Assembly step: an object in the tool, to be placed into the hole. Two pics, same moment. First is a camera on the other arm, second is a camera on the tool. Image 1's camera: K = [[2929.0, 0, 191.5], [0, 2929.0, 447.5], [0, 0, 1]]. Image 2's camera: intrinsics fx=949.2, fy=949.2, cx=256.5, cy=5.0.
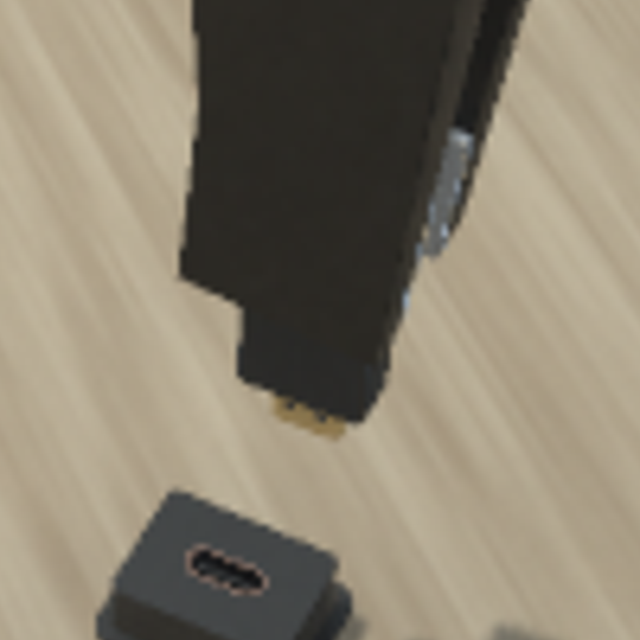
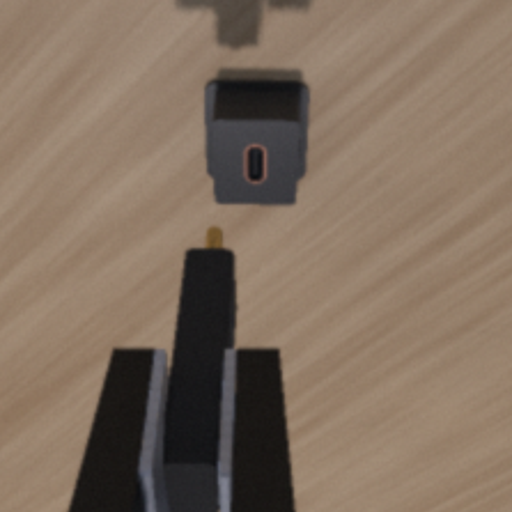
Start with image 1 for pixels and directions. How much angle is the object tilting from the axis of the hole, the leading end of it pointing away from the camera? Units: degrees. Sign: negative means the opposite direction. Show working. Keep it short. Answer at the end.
Leading end at [308, 422]
10 mm back along its center line: [313, 362]
If it were straight, that would be at [311, 362]
The difference has a component of 0.7 px further from the camera
At about 7.6 px/mm, that's 0.7 / 7.6 = 0.1 mm
Its rear end leans asin(0.1 / 10) = 1° that way, so its leading end points nearer to the camera
Answer: -1
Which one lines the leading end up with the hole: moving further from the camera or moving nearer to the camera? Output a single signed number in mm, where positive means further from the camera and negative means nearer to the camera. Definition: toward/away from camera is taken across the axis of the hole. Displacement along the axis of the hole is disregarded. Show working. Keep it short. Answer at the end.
Image 1: leading end at [308, 422], hole at [225, 572]
Image 2: leading end at [215, 243], hole at [255, 164]
Let g be the gap along the axis, d the offset away from image 1's camera, and s the offset to the right in image 1
s ≈ 8.3 mm
In image 1 it looks 15.9 mm out along the axis: 0.57 g + 0.82 d - 0.02 s = 15.9
In image 2 it looks -6.0 mm across the axis (right is positive): -0.9 d - 0.43 s = -6.0
Solving: g = 24.3 mm, d = 2.7 mm
Answer: -2.7
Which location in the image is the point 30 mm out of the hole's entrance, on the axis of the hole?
[228, 406]
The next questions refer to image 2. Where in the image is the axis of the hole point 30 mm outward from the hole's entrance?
[251, 298]
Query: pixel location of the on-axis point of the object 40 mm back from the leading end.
[191, 491]
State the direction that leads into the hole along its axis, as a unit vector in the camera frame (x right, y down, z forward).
[0.02, -0.57, 0.82]
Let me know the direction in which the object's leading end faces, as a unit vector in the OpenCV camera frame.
[0.04, -0.56, 0.83]
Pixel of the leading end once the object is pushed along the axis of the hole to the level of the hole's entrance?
[223, 137]
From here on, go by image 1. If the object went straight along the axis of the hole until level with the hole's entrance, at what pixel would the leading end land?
[300, 555]
